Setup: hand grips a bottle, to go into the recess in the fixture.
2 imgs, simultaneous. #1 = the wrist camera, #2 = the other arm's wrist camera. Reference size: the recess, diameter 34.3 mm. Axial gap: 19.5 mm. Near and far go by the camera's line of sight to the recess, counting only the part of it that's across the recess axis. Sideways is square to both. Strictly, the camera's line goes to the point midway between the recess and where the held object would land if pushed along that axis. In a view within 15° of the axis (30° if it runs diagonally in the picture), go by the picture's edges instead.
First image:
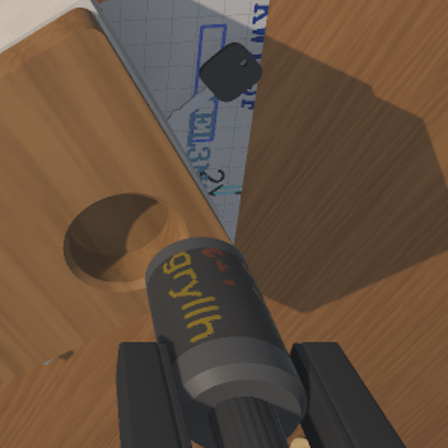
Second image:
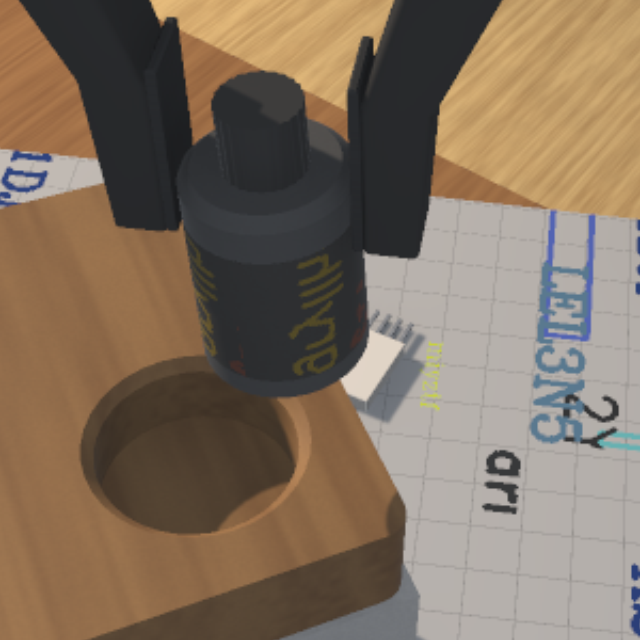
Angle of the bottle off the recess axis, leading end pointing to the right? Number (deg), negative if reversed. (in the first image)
+4.5
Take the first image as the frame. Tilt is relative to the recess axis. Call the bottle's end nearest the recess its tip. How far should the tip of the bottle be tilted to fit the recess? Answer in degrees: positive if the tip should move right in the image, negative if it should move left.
-4.5°
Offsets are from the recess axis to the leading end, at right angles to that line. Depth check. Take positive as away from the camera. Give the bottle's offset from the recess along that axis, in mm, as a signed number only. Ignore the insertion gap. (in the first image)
-2.2
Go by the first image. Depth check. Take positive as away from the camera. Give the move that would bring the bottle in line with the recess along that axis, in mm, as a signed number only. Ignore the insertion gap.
+2.2
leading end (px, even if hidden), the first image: x=194, y=271
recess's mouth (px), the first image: x=125, y=245
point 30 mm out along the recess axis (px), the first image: x=149, y=327
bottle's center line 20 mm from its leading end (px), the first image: x=215, y=335
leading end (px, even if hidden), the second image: x=287, y=342
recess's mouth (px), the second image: x=196, y=441
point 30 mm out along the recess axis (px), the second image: x=189, y=321
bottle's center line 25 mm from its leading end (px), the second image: x=274, y=232
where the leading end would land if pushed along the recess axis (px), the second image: x=287, y=418
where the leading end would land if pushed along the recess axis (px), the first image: x=173, y=223
